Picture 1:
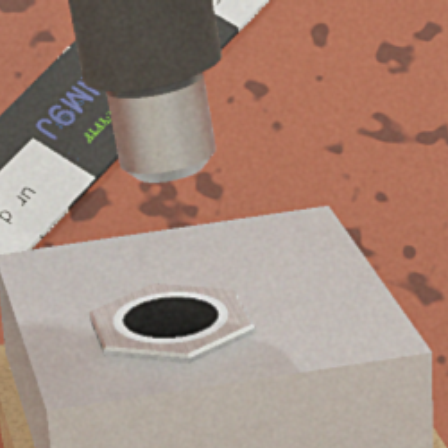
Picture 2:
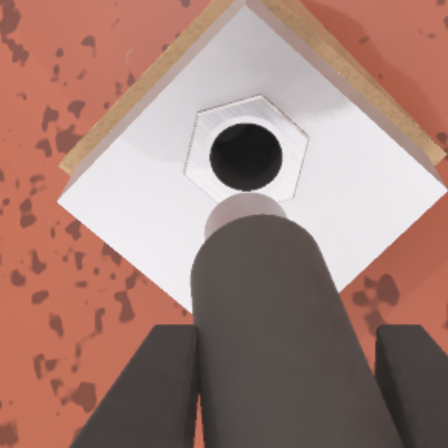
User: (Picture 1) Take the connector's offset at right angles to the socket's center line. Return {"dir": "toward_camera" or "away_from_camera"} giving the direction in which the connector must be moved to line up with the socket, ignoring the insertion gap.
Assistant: {"dir": "toward_camera"}
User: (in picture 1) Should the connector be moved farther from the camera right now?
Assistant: No
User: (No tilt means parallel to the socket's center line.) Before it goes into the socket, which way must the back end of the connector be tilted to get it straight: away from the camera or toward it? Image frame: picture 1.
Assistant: The back end must be tilted 5° toward the camera.
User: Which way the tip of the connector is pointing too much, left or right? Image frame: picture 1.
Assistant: It points too much to the right.
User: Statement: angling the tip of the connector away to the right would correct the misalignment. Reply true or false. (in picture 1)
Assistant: false
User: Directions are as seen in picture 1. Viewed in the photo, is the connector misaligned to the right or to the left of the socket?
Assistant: Right
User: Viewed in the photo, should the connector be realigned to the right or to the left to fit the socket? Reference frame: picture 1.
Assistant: Left
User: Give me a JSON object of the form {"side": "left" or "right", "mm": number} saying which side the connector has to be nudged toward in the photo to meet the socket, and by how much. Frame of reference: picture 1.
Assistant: {"side": "left", "mm": 1}
